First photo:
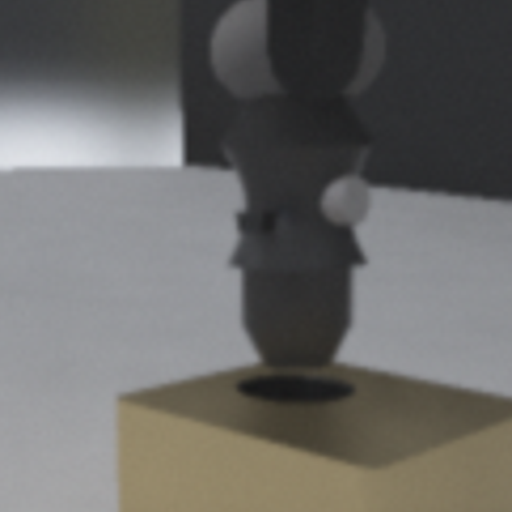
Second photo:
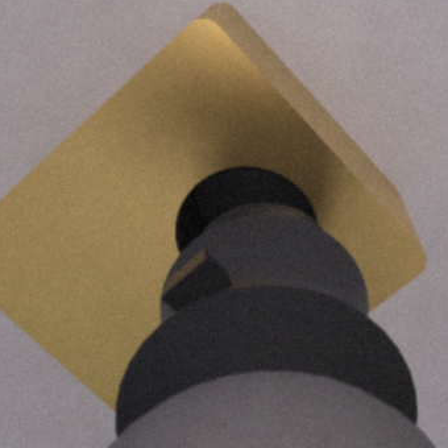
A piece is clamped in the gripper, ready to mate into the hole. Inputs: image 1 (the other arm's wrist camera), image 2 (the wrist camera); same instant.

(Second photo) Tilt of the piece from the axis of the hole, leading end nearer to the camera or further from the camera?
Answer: further

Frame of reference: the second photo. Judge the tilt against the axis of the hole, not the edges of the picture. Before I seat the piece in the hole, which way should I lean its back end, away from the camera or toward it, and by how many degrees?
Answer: Away from the camera, by 2 degrees.

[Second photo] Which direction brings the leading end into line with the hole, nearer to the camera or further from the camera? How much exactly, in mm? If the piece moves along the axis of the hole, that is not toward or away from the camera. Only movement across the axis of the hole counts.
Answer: nearer, 0.3 mm

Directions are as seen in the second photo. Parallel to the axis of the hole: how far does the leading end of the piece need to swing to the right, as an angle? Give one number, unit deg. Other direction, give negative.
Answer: 3

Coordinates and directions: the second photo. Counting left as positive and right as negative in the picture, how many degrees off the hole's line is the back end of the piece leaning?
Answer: -3°
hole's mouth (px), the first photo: x=295, y=387
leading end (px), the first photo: x=297, y=363
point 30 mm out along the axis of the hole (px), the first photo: x=299, y=270
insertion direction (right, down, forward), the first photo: [-0.01, 0.94, 0.35]
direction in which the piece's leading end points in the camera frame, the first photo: [0.02, 0.95, 0.30]
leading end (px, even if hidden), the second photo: x=263, y=249
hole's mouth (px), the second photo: x=247, y=234
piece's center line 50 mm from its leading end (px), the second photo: x=267, y=405
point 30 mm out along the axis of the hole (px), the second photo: x=235, y=308
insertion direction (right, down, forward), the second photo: [0.01, -0.28, 0.96]
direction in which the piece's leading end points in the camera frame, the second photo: [-0.04, -0.25, 0.97]
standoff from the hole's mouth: 5.6 mm
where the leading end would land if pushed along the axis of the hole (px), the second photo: x=264, y=237
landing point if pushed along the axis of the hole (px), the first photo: x=296, y=384

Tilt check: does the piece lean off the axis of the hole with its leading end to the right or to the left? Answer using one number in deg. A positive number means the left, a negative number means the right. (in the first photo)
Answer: -2

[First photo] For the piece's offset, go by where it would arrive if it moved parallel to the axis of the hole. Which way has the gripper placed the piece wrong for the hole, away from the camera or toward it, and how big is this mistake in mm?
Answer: Away from the camera, 3.9 mm.

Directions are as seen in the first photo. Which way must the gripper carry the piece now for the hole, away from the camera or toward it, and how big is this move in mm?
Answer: Toward the camera, 3.9 mm.
